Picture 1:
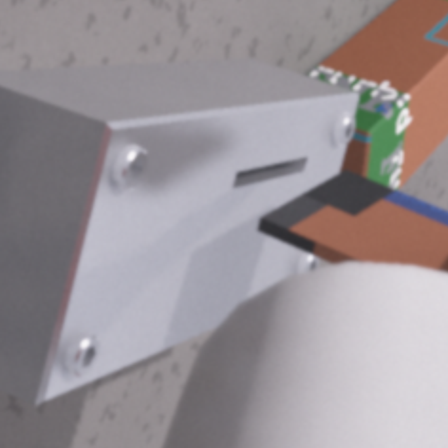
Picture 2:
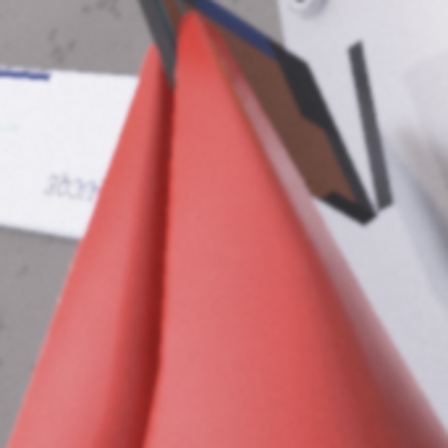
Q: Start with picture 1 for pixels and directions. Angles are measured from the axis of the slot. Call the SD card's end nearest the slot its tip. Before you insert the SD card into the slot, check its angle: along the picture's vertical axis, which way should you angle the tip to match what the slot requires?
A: Down
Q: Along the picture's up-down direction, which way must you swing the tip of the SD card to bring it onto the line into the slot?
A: Downward
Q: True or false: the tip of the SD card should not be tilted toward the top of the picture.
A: True
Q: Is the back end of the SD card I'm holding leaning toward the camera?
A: Yes.
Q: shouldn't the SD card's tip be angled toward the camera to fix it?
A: yes
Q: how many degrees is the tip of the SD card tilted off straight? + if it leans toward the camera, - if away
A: -2°
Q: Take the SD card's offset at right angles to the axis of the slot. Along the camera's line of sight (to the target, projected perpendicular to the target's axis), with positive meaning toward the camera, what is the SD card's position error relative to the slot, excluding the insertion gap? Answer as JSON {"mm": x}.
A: {"mm": 6.7}
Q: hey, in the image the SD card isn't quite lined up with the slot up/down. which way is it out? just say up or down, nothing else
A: down
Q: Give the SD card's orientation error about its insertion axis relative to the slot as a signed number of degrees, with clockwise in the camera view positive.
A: -11°
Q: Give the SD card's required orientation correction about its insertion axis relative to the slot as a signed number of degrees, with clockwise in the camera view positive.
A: 11°
